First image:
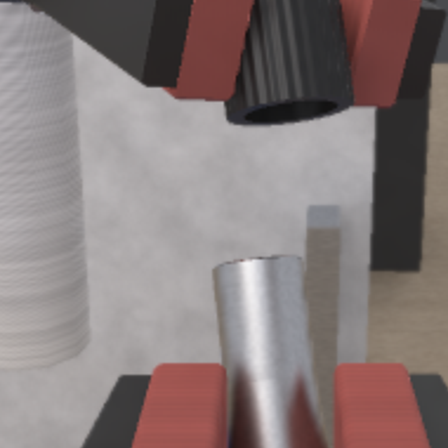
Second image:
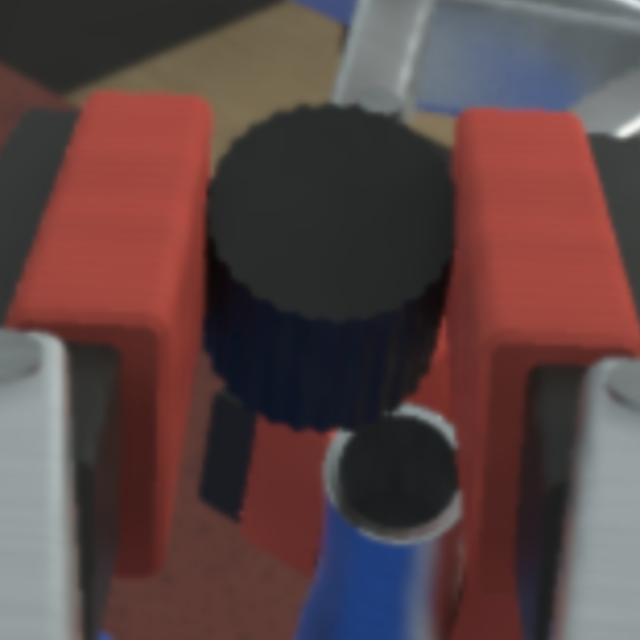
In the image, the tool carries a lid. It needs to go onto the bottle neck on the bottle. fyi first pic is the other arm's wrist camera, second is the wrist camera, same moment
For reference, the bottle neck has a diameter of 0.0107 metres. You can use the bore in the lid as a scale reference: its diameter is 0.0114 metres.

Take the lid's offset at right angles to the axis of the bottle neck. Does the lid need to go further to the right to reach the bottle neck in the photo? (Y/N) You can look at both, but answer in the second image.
Y
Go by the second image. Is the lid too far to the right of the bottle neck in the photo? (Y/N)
N
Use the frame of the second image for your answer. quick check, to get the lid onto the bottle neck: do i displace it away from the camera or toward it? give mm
toward the camera, 1.2 mm
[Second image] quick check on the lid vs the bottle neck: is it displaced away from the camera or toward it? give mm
away from the camera, 1.2 mm
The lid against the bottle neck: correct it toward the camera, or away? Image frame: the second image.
toward the camera
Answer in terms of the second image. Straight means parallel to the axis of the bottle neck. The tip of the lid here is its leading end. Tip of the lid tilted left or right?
Left
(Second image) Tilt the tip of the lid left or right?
Right
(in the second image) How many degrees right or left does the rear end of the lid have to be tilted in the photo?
2° left.
